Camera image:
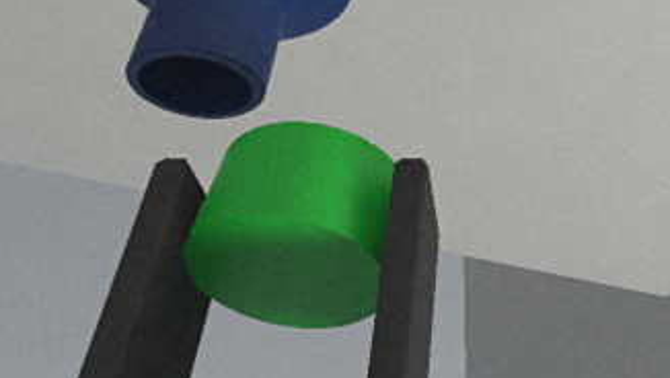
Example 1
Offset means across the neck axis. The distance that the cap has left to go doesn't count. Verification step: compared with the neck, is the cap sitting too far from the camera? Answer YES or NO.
NO
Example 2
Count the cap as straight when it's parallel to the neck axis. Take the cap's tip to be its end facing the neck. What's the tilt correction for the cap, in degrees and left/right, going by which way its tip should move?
7° left
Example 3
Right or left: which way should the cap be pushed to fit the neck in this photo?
It should be pushed to the left.
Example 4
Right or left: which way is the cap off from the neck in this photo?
It's off to the right.
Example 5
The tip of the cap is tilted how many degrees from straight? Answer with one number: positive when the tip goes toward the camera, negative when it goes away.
-8°
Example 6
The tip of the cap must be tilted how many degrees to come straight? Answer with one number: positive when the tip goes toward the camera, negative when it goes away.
+8°
